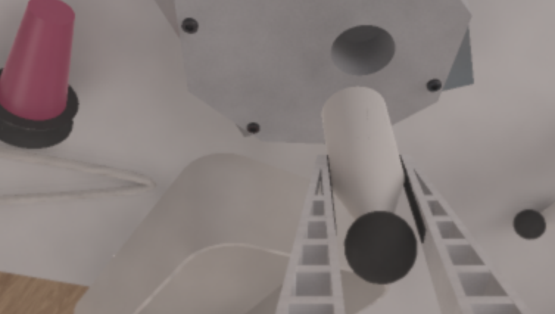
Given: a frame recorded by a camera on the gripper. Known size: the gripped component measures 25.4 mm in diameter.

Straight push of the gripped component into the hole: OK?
No. Swing the gripped component's rear end 4° left and 4° farther from the camera, pivoting on its leading end. Move the gripped component 6 mm right and 12 mm closer to the camera. Then slide it straight in.

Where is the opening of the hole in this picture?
[362, 51]

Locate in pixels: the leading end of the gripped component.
[353, 110]

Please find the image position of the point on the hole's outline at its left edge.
[330, 56]

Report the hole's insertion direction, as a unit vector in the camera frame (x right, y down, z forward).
[0.00, -0.79, 0.61]

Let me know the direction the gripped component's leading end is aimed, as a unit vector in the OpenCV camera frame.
[-0.05, -0.74, 0.67]

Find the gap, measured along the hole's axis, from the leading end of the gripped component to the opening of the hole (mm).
20

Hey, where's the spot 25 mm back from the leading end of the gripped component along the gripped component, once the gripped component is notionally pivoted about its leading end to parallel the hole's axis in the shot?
[358, 160]

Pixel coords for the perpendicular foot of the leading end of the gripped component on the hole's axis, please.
[367, 86]

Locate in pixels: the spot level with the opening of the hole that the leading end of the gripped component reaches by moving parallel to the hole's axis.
[350, 76]
